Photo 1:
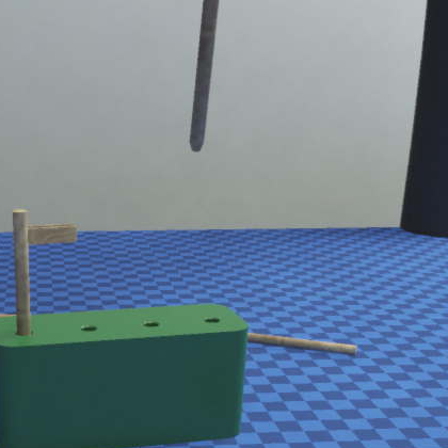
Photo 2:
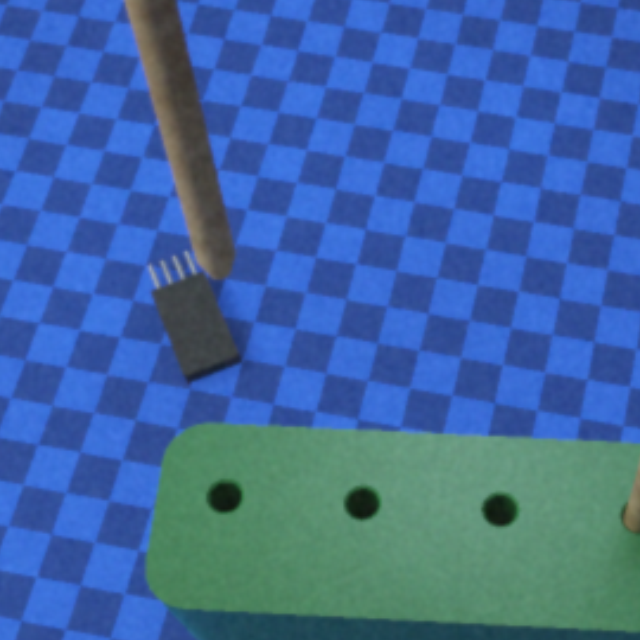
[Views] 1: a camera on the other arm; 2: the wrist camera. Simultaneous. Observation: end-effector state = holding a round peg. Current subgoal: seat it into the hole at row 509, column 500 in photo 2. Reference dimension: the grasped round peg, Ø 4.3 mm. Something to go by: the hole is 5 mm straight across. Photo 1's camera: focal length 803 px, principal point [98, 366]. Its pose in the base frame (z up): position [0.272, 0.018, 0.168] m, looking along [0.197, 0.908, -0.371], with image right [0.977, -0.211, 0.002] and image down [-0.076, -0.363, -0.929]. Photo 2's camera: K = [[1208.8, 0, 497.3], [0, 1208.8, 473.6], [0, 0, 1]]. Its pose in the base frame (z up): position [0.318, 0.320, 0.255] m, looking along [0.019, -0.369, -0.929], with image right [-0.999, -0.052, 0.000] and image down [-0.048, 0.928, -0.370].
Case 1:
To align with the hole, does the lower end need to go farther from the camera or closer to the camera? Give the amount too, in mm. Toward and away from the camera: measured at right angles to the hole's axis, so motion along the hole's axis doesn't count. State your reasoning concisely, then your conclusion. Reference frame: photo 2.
Photo 2: lower end at [219, 271], hole at [500, 509]
Photo 1: lower end at [195, 150], hole at [88, 328]
Let g be the gap along the axis, d the offset away from photo 2's camera, and s the offset to the right in photo 2
s ≈ -28.6 mm
In photo 2 it looks 26.1 mm out along the axis: 0.34 g + 0.91 d + 0.22 s = 26.1
In photo 1 it looks 52.7 mm out along the axis: 0.95 g - 0.29 d - 0.15 s = 52.7
Solving: g = 55.5 mm, d = 14.9 mm
=> Closer, 14.9 mm

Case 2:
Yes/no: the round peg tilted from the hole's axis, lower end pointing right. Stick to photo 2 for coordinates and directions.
No

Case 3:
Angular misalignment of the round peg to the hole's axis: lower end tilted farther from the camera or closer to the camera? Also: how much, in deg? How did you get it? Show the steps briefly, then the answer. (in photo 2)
If it were straight, the round peg would be seen about 34° from end-on
It's seen about 44° from end-on
Its back end leans 44 - 34 = 10° farther from the camera, so its lower end points closer to the camera
=> Closer, 10 degrees
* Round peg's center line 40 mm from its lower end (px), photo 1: [210, 4]
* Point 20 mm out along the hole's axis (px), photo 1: [88, 267]
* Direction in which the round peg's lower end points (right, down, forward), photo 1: [-0.03, 0.84, 0.54]
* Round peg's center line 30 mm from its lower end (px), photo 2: [161, 41]
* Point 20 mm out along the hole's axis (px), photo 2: [501, 458]
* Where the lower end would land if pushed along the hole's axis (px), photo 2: [297, 462]
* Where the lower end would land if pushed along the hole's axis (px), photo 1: [187, 327]

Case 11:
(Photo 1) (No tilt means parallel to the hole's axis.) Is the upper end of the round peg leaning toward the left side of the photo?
No
